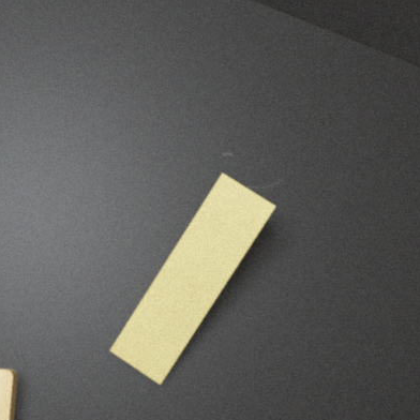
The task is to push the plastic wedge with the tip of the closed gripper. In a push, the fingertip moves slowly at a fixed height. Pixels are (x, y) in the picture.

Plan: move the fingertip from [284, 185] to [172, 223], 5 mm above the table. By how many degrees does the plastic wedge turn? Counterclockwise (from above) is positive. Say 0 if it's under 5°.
22
